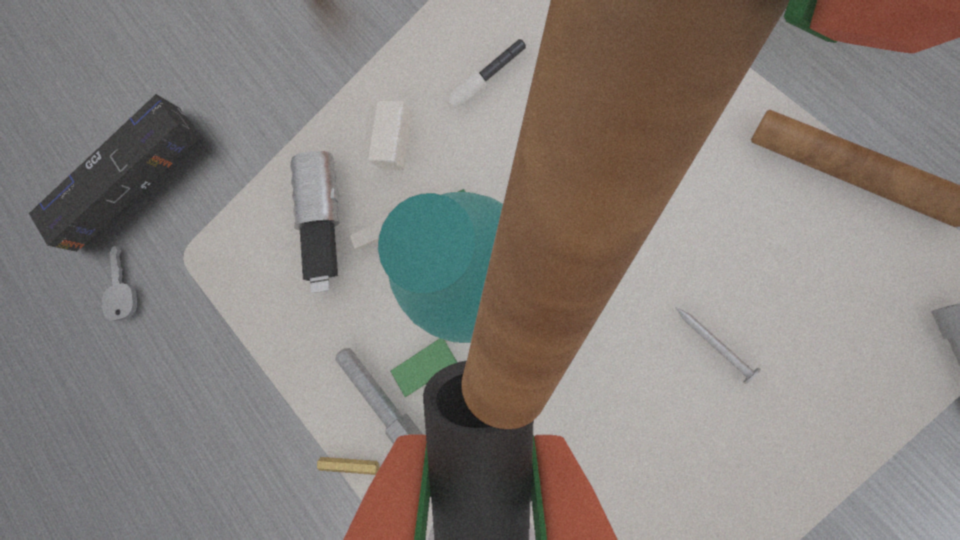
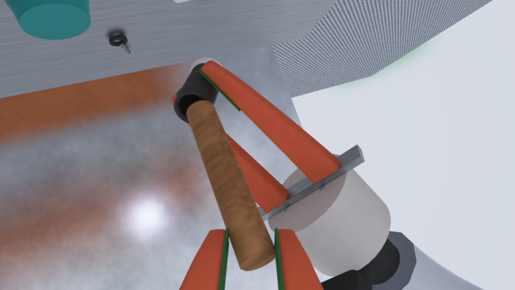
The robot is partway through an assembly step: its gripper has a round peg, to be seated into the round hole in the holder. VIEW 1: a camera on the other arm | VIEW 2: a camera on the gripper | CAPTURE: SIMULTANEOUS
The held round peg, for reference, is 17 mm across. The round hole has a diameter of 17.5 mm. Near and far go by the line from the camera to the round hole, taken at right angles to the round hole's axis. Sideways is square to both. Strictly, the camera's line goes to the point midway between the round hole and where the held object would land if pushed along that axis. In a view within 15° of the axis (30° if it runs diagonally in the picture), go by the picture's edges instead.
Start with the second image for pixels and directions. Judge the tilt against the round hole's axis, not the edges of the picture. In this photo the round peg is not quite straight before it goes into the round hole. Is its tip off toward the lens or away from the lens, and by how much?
Toward the lens, 3°
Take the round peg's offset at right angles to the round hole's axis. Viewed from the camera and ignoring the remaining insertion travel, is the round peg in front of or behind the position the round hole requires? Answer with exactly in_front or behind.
in_front
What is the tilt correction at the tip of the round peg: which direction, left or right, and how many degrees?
Right, 30°
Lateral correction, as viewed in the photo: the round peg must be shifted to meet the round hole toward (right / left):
Left
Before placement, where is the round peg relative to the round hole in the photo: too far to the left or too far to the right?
It's too far to the right.
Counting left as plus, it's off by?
-5 mm
